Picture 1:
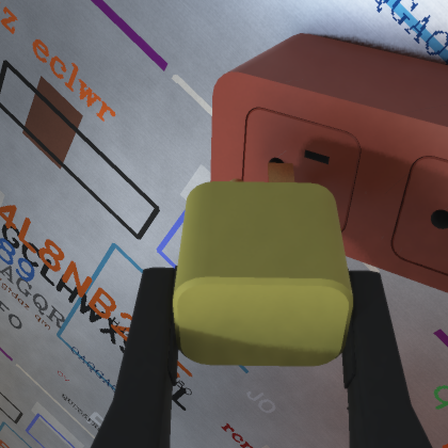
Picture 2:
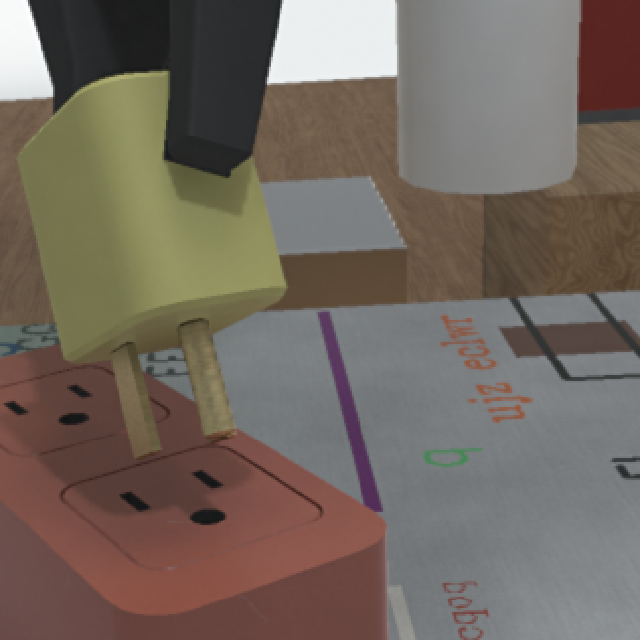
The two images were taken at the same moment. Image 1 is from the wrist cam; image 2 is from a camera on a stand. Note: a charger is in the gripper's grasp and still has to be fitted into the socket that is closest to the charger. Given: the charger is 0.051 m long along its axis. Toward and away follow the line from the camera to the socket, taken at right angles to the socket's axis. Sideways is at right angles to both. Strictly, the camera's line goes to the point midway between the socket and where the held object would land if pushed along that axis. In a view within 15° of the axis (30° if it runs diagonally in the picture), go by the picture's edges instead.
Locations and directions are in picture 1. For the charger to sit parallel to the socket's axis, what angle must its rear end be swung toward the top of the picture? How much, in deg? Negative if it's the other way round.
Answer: 25

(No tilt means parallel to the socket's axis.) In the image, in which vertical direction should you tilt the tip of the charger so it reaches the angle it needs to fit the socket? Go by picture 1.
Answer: Down

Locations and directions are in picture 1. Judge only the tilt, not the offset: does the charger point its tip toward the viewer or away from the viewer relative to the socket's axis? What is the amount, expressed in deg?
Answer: away, 15 degrees

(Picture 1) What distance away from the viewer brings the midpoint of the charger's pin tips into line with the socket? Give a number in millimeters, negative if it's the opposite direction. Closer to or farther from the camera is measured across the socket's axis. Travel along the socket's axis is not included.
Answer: -3.2

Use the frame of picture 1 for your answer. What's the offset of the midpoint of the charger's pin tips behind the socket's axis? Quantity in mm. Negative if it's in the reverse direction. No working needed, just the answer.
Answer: 3.2
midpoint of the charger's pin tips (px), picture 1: [259, 185]
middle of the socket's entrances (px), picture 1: [296, 173]
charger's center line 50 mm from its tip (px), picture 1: [261, 325]
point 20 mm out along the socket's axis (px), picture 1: [261, 205]
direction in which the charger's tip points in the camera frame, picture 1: [0.01, -0.69, 0.73]
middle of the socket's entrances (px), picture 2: [188, 502]
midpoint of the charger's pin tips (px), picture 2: [201, 443]
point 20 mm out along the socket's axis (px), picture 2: [179, 378]
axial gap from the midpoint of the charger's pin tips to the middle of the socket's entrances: 11.6 mm
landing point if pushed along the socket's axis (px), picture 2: [206, 514]
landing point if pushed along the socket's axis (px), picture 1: [279, 168]
